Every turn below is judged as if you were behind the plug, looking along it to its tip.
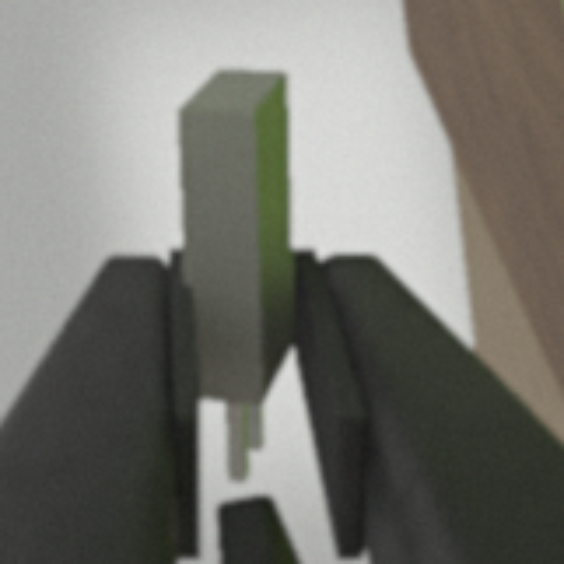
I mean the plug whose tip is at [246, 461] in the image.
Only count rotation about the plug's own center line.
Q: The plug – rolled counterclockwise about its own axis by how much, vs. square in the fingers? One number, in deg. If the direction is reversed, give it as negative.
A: -18

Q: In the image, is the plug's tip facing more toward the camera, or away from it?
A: away
